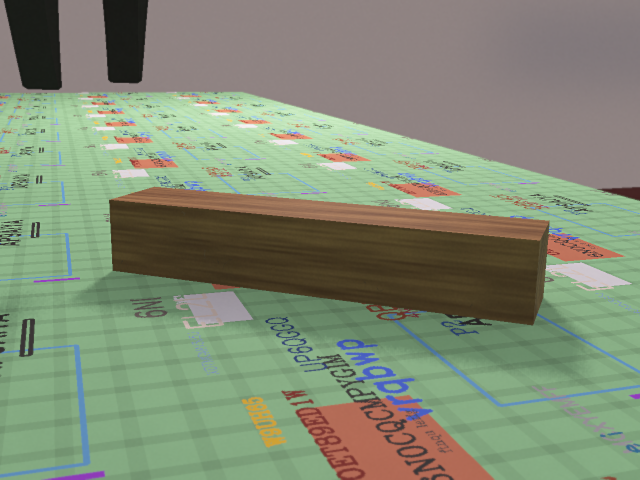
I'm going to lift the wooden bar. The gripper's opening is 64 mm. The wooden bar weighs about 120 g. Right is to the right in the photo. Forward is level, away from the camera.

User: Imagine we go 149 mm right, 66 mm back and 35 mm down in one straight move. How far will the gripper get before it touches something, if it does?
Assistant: All the way
